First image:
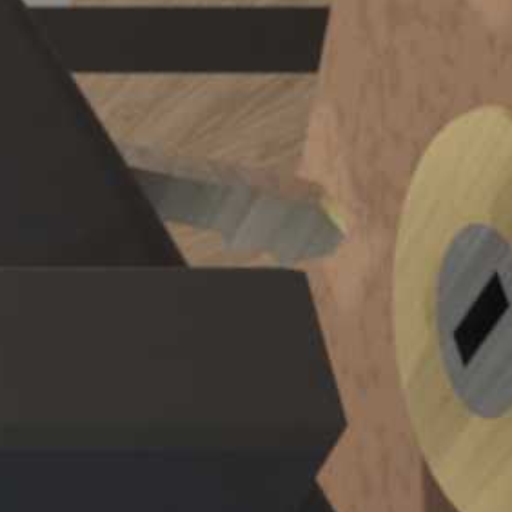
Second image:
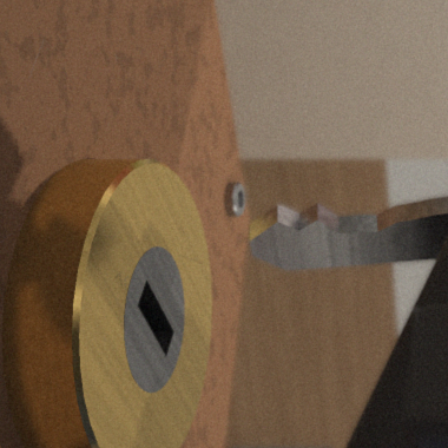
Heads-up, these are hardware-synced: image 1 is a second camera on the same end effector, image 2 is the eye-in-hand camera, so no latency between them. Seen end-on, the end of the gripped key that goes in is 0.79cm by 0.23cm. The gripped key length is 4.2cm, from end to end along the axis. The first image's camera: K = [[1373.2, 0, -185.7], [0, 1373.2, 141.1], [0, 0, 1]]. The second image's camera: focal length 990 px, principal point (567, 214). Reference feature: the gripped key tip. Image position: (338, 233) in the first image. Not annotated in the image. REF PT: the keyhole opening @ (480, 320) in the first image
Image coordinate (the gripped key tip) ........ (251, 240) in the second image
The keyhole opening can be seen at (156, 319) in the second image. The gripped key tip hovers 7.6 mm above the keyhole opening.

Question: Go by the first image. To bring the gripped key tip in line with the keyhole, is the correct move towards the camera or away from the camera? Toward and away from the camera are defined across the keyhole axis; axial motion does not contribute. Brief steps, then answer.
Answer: The first image: tip at (338, 233), keyhole at (480, 320)
The second image: tip at (251, 240), keyhole at (156, 319)
Let g be the gap along the axis, d the offset away from the first image's camera, and s the offset downward in the first image
s ≈ -6.4 mm
In the first image it looks 9.4 mm out along the axis: 0.9 g + 0.43 d + 0.01 s = 9.4
In the second image it looks -7.9 mm across the axis (down is positive): -0.93 d + 0.36 s = -7.9
Solving: g = 7.6 mm, d = 6.0 mm
Answer: Towards
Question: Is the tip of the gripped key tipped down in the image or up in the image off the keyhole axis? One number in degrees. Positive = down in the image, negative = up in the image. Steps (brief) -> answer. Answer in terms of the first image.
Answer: Tip at (338, 233)
10 mm back along its center line: (209, 206)
If it were straight, that would be at (207, 233)
The difference has a component of 26.9 px up in the image
At about 13.12 px/mm, that's 26.9 / 13.12 = 2.1 mm
Its rear end leans asin(2.1 / 10) = 12° that way, so its tip points down in the image
Answer: 12
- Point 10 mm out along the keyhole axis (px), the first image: (340, 320)
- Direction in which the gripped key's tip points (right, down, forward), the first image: [0.98, 0.20, -0.03]
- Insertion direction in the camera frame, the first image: [1.00, 0.00, 0.00]
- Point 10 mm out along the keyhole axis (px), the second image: (260, 319)
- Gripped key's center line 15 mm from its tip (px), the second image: (402, 229)
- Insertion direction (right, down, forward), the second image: [-1.00, 0.00, 0.00]
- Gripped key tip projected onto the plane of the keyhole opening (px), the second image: (175, 240)
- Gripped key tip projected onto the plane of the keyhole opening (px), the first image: (438, 233)
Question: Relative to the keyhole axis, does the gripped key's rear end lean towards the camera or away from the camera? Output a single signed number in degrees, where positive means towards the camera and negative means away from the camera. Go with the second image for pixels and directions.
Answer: -11
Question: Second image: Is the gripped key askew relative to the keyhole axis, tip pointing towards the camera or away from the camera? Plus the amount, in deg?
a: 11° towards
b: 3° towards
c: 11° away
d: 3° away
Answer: a
